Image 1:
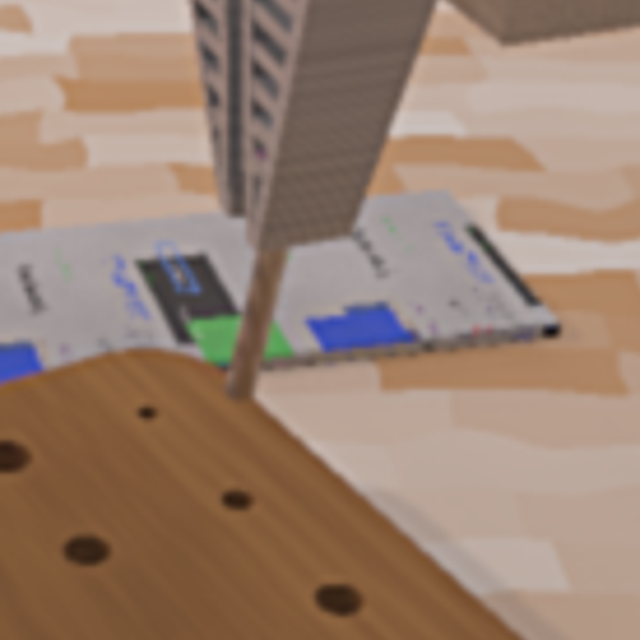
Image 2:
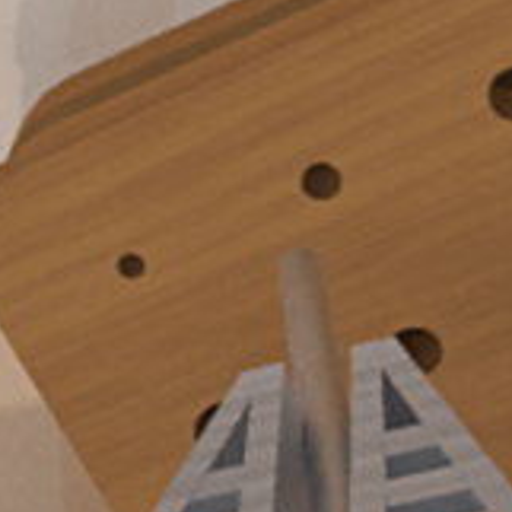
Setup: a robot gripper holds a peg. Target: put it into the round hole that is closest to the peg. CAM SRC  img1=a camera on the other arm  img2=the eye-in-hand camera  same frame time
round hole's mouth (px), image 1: (237, 500)
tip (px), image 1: (239, 395)
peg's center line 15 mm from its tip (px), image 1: (260, 304)
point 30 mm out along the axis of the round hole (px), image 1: (248, 308)
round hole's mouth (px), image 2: (321, 181)
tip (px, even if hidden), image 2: (299, 264)
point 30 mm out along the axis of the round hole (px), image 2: (316, 353)
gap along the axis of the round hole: 15 mm
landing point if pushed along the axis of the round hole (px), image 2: (303, 183)
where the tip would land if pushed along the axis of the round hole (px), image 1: (233, 491)
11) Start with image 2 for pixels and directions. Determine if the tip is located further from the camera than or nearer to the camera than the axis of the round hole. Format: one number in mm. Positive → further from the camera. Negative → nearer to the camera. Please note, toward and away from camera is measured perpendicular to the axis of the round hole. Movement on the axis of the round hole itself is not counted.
0
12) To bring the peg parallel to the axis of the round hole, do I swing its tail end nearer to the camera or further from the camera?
further
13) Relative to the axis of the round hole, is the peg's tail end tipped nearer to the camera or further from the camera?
nearer
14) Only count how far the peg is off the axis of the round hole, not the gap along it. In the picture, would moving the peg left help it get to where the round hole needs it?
No
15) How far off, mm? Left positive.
2 mm
